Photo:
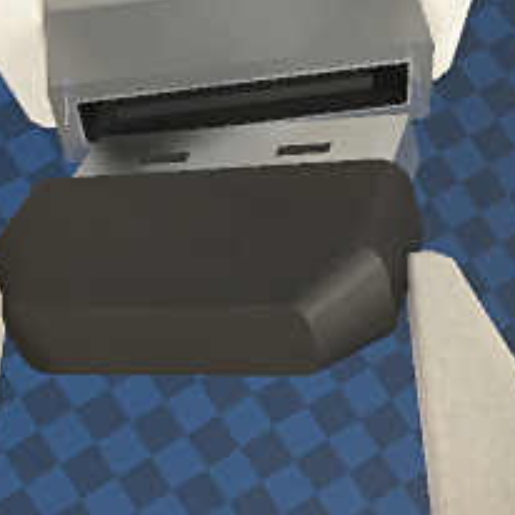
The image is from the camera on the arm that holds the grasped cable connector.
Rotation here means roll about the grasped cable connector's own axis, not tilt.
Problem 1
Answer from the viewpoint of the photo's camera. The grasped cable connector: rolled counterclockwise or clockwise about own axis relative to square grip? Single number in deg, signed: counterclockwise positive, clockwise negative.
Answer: +13
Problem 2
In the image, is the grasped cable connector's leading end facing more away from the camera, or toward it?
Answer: away
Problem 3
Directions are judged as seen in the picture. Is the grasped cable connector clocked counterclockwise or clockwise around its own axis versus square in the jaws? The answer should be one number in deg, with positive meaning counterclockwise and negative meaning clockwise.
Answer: +13
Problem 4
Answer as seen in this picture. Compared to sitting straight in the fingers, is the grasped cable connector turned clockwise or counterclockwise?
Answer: counterclockwise
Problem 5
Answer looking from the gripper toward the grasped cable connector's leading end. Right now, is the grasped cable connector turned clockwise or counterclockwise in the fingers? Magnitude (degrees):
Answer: counterclockwise, 13°
